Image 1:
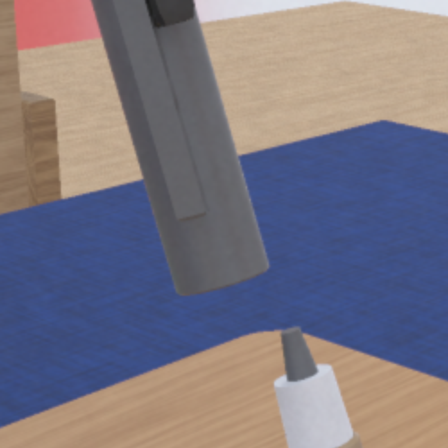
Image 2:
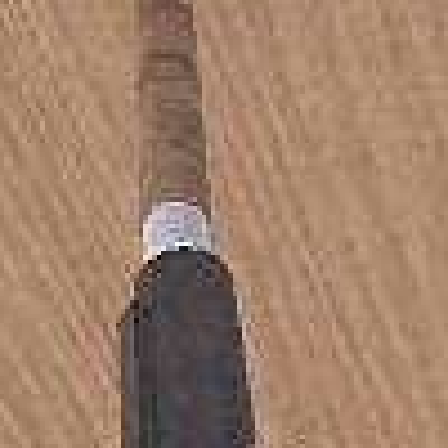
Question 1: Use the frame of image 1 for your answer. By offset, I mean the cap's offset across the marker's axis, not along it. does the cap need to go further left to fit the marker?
no
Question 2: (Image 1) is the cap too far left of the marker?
yes
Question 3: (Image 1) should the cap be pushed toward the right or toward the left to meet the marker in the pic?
toward the right
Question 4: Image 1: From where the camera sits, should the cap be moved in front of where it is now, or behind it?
behind
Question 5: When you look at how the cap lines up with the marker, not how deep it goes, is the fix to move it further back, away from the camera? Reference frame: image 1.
Yes
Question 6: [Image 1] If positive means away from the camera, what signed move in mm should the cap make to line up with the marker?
+1.9 mm
